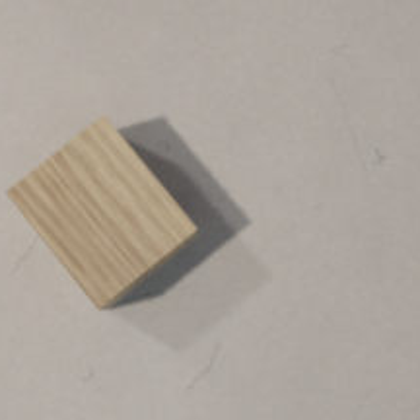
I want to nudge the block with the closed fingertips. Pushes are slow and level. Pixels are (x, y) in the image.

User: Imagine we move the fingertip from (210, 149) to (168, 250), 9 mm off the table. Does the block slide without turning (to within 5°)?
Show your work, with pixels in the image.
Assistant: In the image, it goes mostly down.
The center of mass is at (105, 215).
The push's line passes right of the center of mass.
Pushing down, right of the center of mass, turns it clockwise.
Answer: No
